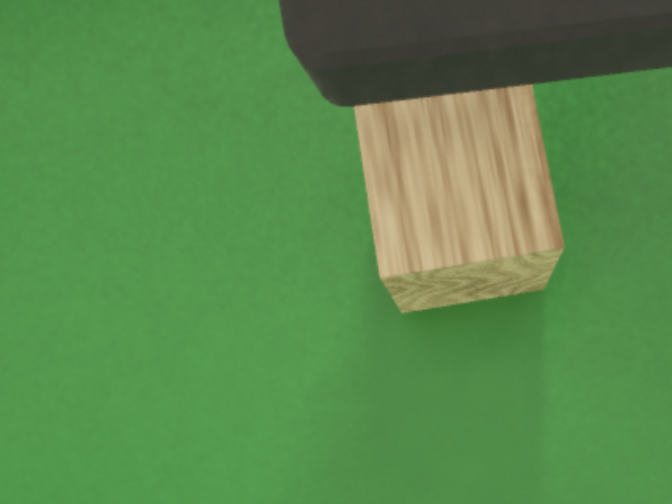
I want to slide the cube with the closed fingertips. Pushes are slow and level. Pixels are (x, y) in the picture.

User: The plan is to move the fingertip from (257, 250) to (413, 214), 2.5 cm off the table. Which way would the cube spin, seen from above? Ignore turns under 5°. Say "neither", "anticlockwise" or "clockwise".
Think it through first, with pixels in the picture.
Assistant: In the picture, it goes mostly right.
The center of mass is at (459, 207).
The push's line passes through the center of mass.
Pushing right, through the center of mass, slides it with almost no turn.
Answer: neither
